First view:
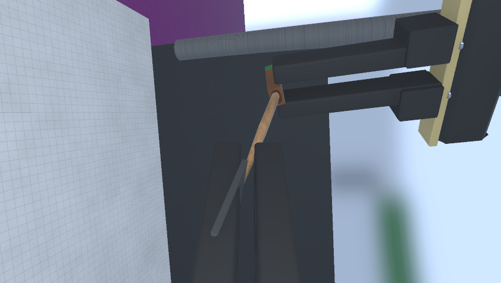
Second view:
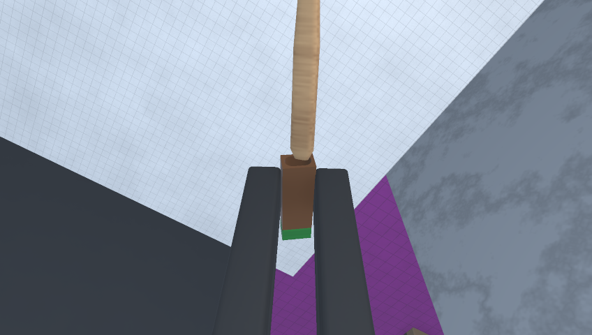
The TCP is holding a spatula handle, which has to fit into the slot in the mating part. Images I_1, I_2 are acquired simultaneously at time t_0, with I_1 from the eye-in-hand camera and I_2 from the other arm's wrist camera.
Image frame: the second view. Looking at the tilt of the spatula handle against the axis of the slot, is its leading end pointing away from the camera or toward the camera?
toward
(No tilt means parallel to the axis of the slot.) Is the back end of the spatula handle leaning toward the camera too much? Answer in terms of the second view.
No
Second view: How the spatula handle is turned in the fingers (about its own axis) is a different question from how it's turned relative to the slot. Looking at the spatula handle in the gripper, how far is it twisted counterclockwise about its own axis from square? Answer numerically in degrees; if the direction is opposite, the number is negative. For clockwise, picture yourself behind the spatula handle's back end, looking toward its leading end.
-7
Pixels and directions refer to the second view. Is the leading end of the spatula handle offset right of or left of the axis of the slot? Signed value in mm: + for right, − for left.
1
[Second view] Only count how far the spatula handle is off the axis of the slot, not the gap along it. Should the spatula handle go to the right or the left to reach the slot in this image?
The left
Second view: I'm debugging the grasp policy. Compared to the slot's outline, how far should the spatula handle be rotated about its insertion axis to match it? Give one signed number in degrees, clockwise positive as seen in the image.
-27°
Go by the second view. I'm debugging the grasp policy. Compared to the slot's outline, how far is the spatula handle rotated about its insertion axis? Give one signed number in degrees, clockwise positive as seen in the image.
27°
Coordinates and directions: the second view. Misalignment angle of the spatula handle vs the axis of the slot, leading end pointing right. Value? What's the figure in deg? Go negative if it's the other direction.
0
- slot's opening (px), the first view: (276, 97)
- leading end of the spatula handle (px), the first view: (276, 96)
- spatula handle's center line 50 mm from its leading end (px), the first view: (259, 138)
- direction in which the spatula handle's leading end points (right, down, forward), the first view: [0.26, -0.59, 0.76]
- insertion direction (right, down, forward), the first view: [0.01, -0.58, 0.81]
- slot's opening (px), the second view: (297, 160)
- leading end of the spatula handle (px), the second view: (301, 158)
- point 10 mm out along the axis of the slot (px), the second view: (298, 140)
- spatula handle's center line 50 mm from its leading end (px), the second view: (307, 25)
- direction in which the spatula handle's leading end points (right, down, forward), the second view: [-0.03, 0.91, 0.40]
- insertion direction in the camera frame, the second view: [-0.02, 0.78, 0.62]
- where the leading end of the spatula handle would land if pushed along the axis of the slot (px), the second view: (301, 160)
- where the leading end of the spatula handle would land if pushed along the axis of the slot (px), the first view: (275, 95)
